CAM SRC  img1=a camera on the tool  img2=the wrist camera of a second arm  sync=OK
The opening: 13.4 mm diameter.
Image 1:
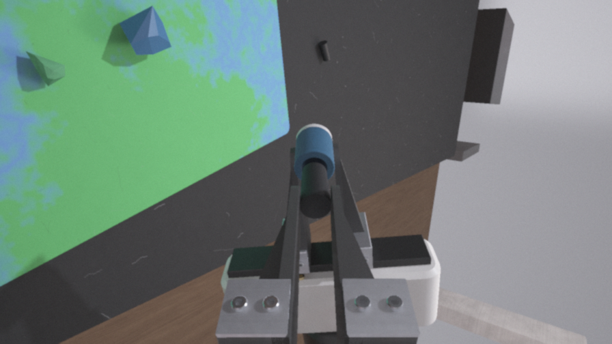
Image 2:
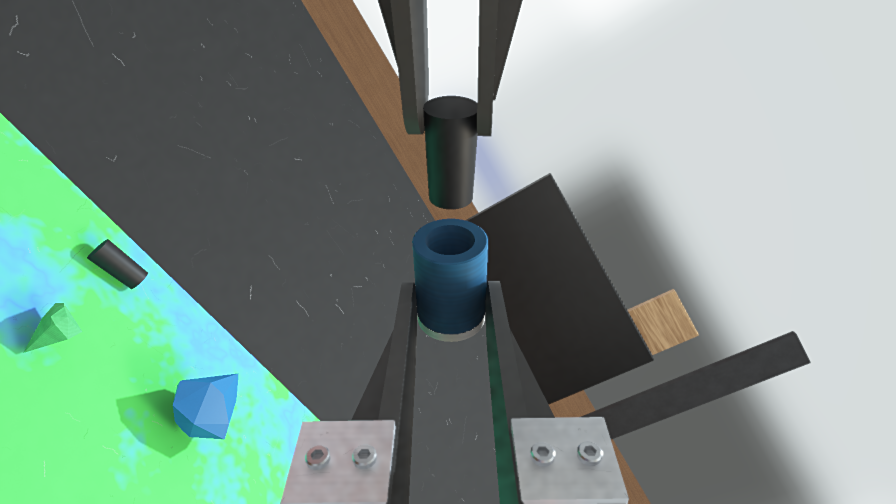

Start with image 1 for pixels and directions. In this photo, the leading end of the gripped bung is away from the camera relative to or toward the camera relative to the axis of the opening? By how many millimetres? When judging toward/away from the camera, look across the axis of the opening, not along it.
4.7 mm toward
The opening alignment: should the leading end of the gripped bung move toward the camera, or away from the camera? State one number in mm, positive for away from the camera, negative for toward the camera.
4.7
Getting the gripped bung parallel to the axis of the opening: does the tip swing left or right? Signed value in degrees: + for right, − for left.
0.9
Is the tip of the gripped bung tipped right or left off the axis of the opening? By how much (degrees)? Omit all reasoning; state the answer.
0.9° left
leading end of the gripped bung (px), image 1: (314, 172)
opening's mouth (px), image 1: (314, 168)
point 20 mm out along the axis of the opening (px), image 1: (314, 192)
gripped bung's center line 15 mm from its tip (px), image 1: (314, 191)
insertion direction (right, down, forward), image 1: [0.01, -0.56, 0.83]
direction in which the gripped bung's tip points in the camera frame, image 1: [0.00, -0.56, 0.83]
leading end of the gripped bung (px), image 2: (450, 197)
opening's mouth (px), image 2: (450, 239)
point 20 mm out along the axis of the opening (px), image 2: (449, 175)
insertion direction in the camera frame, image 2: [0.01, 0.78, 0.62]
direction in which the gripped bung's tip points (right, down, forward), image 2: [0.00, 0.78, 0.63]
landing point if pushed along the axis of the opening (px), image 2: (451, 229)
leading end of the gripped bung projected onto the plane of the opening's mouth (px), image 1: (314, 160)
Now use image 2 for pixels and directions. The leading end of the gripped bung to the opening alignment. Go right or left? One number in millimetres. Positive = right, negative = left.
-0.4
